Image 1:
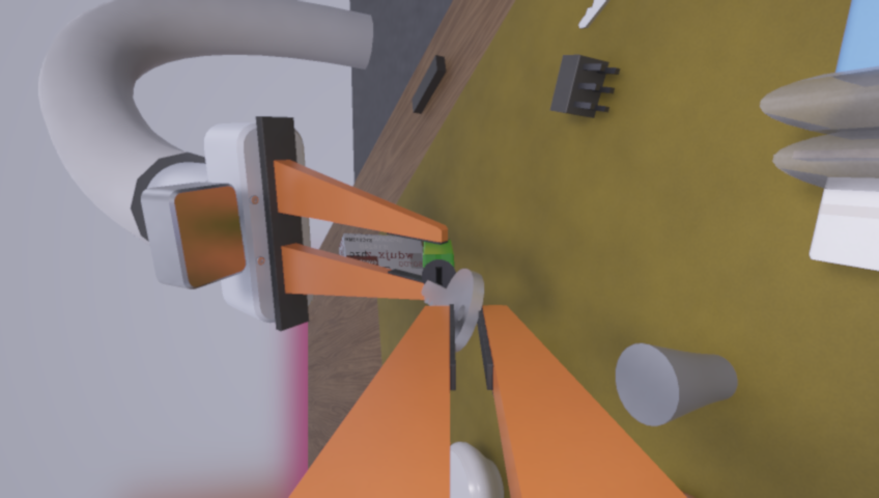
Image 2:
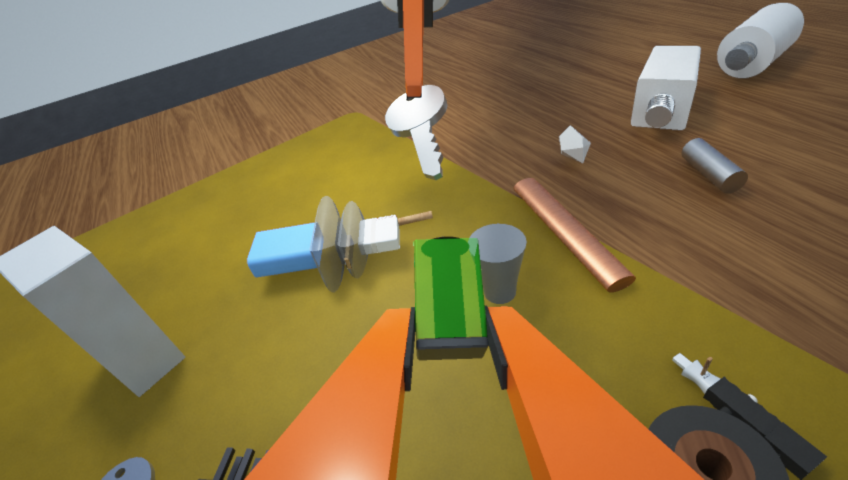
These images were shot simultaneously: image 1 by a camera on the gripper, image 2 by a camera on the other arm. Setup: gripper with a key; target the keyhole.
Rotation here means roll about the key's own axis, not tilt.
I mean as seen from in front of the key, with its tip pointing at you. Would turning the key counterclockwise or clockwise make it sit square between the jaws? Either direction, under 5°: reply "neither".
Clockwise

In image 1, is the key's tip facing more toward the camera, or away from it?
Away
